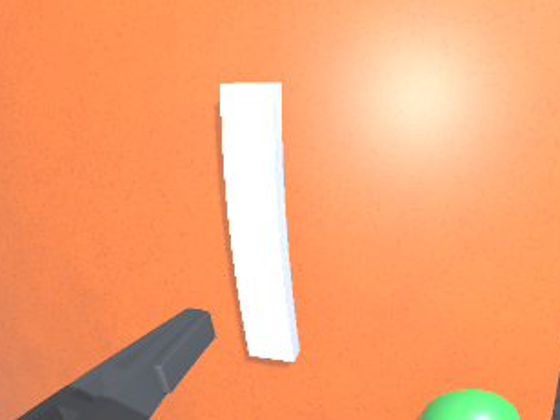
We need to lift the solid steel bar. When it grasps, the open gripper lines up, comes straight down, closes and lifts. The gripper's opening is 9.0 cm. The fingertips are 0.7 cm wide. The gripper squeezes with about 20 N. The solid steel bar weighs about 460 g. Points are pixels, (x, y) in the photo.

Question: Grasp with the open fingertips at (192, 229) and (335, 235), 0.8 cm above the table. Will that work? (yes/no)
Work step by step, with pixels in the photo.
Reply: Way in: clear.
The fingers overlap it by 0.4 cm from their tips.
Width at the pads: 3.0 cm
Once gripped, the pads press on it head-on.
Weight: about 460 g
Center of mass: (258, 232), 0.0 cm horizontally from the middle of where it's gripped
The pads can hold that.
Answer: yes
